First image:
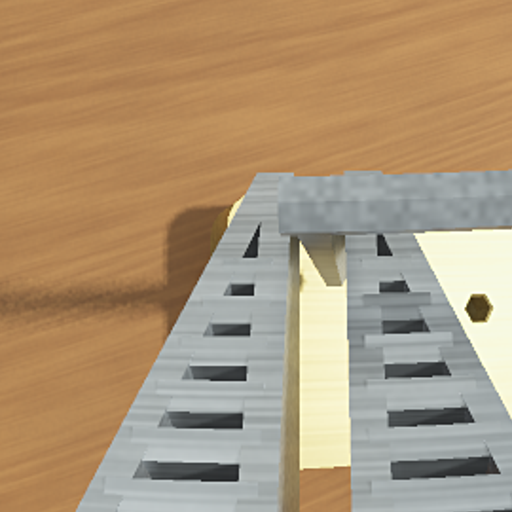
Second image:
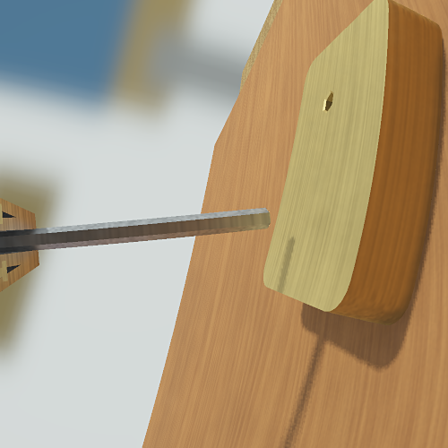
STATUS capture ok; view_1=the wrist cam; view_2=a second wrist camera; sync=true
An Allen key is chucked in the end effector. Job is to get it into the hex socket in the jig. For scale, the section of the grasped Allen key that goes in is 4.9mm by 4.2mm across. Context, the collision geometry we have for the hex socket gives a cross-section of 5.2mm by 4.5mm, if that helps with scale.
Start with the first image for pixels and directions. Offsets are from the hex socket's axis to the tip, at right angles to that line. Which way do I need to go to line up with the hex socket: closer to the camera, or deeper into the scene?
Deeper into the scene.

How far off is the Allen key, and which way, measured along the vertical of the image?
11 mm toward the top

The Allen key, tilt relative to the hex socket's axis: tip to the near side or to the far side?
far side

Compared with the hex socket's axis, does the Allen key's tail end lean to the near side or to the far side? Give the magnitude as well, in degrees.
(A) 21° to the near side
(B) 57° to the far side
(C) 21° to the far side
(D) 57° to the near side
A
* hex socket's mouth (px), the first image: (479, 308)
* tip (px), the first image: (334, 273)
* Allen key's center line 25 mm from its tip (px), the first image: (330, 261)
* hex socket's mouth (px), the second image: (328, 101)
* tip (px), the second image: (267, 217)
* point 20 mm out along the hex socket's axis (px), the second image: (250, 74)
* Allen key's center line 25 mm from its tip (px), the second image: (161, 228)
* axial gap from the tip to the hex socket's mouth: 7 mm
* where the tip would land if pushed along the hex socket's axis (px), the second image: (294, 225)
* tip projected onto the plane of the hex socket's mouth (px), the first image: (320, 277)

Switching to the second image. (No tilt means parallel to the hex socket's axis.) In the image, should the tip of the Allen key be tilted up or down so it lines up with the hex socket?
down
